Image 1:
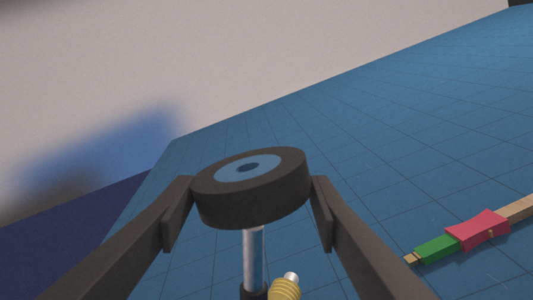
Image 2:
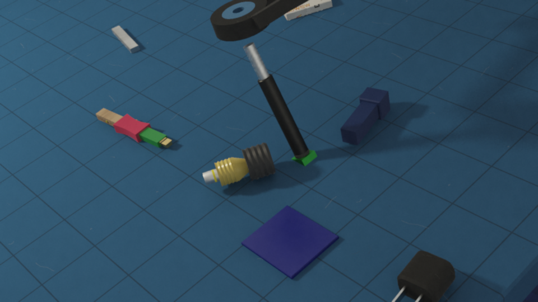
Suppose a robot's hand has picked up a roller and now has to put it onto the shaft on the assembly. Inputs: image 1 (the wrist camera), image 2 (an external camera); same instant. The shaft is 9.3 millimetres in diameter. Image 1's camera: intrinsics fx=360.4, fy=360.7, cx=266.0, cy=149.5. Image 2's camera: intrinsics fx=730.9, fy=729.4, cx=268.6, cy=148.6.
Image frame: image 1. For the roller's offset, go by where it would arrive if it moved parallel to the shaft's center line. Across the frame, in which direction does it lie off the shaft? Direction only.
right

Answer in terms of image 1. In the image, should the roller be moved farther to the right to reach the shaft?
No

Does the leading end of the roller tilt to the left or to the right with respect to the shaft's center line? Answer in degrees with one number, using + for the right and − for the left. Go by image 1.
13.8

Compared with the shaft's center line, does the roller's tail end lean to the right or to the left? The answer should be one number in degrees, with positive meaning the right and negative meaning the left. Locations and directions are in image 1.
-13.8

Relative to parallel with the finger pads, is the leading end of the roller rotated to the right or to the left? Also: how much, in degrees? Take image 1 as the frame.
Right, 13.9 deg

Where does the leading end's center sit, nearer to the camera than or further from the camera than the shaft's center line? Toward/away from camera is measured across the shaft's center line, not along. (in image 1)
Nearer

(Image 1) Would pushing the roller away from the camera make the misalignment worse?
No
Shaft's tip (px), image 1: [252, 226]
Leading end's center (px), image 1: [256, 200]
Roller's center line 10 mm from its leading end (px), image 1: [250, 178]
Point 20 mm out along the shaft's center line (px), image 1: [252, 182]
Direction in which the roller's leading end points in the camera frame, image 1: [0.24, 0.93, 0.27]
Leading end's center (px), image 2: [244, 26]
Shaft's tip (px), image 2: [248, 45]
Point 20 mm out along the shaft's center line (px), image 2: [237, 22]
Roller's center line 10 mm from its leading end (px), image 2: [240, 15]
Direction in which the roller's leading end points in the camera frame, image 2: [0.29, 0.79, 0.55]
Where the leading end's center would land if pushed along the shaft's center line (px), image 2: [251, 42]
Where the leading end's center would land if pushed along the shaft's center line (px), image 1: [256, 231]

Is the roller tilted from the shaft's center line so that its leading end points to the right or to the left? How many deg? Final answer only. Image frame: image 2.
Left, 6.2 deg

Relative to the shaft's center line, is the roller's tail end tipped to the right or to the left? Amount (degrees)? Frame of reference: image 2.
Right, 6.2 deg
